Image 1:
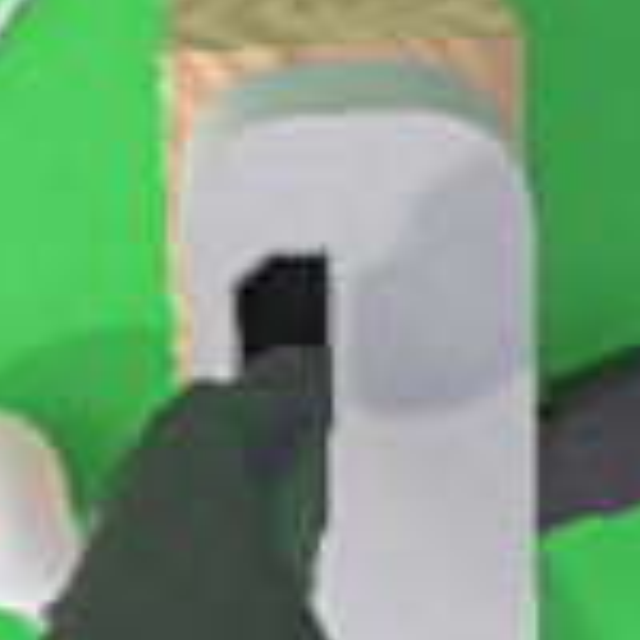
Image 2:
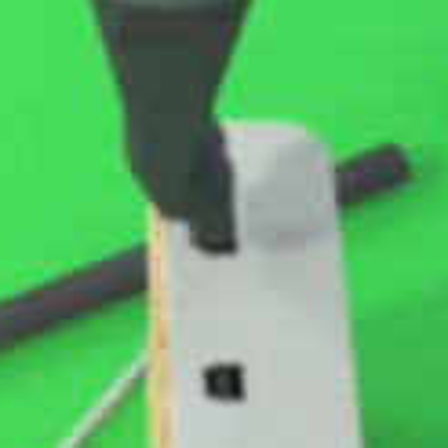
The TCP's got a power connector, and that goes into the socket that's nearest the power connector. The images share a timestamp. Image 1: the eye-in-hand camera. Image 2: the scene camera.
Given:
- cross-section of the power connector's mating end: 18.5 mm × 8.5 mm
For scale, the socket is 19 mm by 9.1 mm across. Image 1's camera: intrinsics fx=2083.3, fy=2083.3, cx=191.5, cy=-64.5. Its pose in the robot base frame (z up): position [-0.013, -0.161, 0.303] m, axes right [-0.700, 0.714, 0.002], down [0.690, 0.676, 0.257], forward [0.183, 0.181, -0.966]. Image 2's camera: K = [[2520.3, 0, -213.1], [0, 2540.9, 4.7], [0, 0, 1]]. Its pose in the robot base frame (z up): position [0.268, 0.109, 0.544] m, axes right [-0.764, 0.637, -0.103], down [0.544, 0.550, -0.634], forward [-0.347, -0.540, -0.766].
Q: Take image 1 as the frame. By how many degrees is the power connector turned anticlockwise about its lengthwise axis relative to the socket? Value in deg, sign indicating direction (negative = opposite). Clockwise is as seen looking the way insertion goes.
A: -3
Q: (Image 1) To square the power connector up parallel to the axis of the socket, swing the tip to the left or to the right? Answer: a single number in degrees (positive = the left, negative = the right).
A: 22
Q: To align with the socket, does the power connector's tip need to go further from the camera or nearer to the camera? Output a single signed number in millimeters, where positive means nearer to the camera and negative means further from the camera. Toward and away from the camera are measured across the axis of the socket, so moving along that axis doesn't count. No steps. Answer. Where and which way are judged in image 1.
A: 4.4
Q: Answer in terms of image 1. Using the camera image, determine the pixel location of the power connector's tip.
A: [288, 432]
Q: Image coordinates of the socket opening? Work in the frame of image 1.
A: [284, 344]
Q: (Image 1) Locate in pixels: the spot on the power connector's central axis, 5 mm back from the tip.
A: [270, 456]
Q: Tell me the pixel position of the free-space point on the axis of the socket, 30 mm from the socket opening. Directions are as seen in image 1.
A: [300, 500]
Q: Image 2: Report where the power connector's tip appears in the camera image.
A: [214, 206]
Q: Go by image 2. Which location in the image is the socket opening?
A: [213, 216]
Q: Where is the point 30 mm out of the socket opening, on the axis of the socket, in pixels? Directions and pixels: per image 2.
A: [217, 128]
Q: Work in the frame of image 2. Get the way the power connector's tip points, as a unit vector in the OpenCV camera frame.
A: [0.46, 0.59, 0.66]
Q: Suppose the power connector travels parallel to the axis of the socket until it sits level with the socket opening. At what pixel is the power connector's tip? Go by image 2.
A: [213, 234]
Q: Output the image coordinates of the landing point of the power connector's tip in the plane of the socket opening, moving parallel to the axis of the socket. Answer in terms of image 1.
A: [283, 384]
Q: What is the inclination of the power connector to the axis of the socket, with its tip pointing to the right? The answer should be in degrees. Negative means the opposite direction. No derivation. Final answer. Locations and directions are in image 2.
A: 22
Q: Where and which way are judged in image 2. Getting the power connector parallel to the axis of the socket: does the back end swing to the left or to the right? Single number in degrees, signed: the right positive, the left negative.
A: 22
